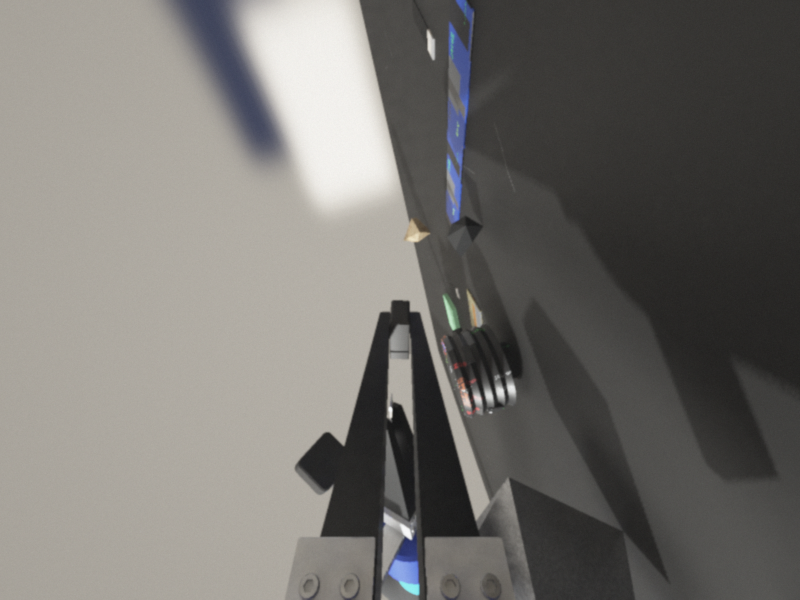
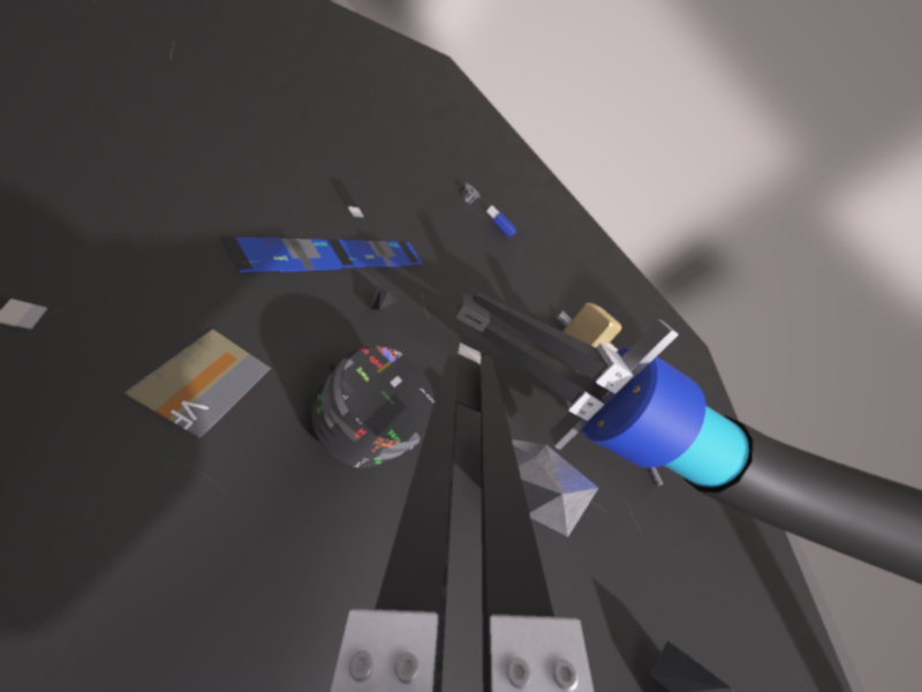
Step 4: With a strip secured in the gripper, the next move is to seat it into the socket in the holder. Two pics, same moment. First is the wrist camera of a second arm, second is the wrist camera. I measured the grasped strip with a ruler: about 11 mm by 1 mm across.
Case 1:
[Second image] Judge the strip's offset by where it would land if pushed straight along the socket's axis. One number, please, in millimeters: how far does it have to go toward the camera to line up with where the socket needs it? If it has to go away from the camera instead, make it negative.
-7.5 mm
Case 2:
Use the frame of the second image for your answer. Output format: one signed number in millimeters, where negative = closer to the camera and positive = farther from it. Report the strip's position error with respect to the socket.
-7.5
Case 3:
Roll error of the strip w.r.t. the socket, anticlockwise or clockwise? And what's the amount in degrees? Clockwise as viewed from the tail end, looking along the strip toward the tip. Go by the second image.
2° anticlockwise
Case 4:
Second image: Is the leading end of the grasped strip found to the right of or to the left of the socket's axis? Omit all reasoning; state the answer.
Left
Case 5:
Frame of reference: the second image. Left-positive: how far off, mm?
1.3 mm
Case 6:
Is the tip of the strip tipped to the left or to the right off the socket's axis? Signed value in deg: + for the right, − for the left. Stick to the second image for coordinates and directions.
0
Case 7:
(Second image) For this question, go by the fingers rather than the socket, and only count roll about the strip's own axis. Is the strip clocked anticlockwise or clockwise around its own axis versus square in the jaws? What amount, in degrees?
28° clockwise
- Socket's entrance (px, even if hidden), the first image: (400, 346)
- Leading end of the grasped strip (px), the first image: (391, 400)
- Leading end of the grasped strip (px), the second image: (469, 348)
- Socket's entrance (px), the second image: (472, 319)
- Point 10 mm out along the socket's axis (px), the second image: (472, 326)
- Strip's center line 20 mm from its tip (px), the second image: (469, 371)
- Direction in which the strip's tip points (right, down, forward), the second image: [0.03, -0.47, 0.88]
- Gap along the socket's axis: 51.5 mm
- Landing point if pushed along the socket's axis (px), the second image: (470, 307)
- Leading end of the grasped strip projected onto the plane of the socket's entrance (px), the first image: (389, 340)
